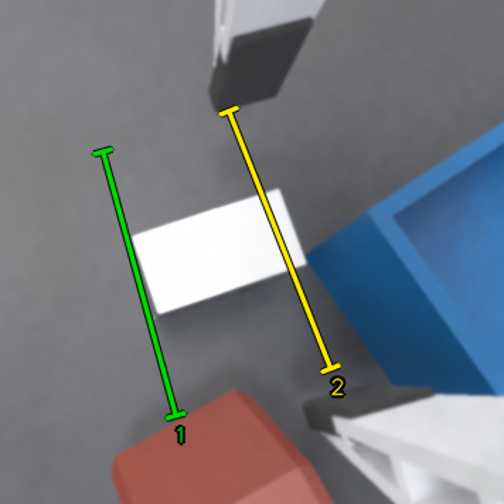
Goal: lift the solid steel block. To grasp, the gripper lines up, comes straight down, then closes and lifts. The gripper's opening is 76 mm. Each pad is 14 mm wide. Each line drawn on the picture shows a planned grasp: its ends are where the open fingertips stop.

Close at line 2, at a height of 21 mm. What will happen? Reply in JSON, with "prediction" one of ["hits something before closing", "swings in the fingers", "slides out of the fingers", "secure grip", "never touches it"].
{"prediction": "secure grip"}
